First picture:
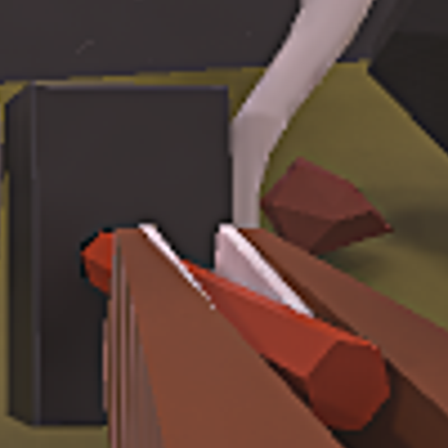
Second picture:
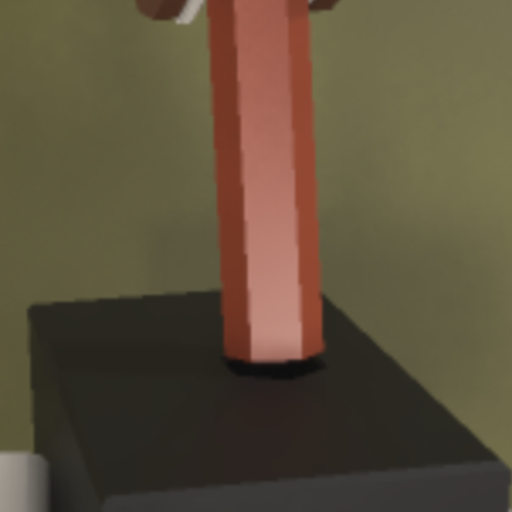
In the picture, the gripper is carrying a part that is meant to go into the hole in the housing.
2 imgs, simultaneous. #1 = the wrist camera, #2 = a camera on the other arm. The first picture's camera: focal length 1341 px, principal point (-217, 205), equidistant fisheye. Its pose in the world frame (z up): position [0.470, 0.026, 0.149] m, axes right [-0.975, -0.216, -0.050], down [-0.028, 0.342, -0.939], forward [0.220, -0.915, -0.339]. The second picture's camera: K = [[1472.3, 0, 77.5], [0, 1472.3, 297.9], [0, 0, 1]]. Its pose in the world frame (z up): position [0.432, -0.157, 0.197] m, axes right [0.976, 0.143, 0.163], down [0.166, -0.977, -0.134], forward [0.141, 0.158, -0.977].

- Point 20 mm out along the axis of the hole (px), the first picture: (151, 255)
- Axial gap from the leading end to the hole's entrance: 0.8 mm
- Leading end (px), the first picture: (110, 259)
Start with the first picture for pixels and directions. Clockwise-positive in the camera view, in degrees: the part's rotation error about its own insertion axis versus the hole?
-19°
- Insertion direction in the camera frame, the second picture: [0.04, 0.96, 0.29]
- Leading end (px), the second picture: (274, 353)
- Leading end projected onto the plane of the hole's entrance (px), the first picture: (108, 260)
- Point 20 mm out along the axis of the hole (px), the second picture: (274, 121)
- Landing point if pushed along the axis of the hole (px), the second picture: (274, 362)
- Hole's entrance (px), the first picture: (108, 260)
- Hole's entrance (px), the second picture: (273, 362)
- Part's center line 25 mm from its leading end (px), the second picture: (259, 46)
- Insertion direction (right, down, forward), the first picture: [-0.02, 0.07, 1.00]
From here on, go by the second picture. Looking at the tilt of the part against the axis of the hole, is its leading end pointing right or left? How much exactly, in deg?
Right, 3°
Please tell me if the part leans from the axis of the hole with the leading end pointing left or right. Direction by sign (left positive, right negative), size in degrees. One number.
-3
